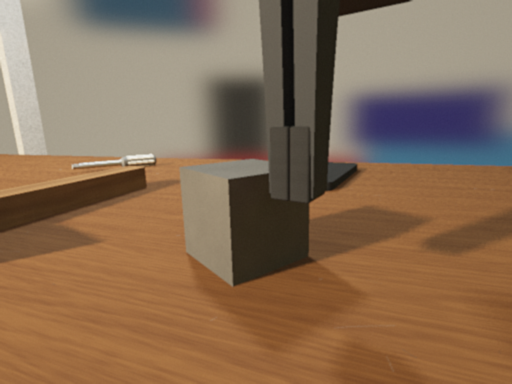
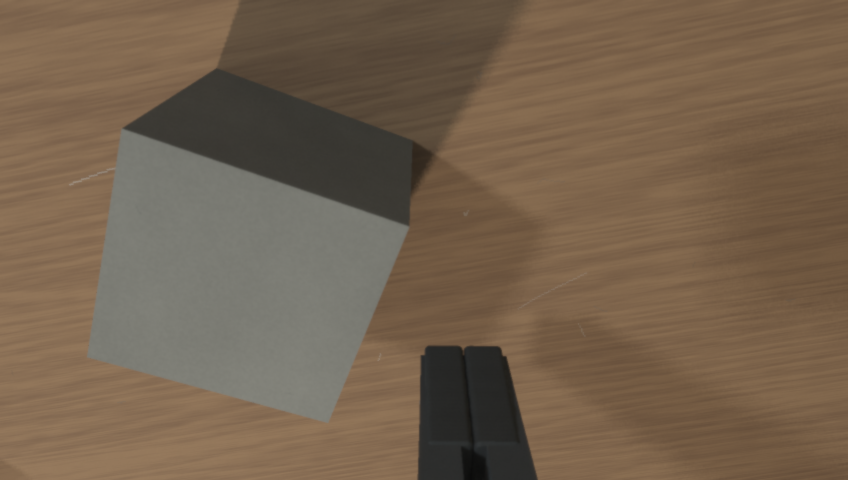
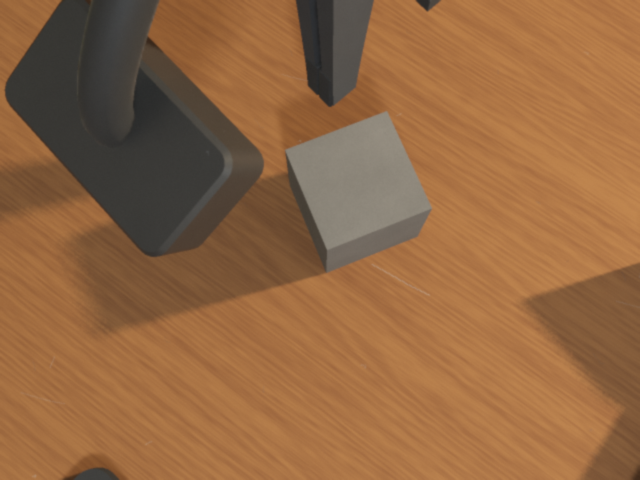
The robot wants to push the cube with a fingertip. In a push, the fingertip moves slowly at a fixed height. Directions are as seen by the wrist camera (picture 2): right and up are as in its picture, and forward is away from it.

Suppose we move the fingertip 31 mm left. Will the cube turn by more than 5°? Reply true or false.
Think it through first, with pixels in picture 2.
The push goes from [461, 376] to [311, 374].
In picture 2, it goes mostly left.
The center of mass is at [269, 235]. Projected to the push's height, it's at [247, 279].
The push's line passes below the center of mass.
Pushing left, below the center of mass, turns it clockwise.
Answer: true
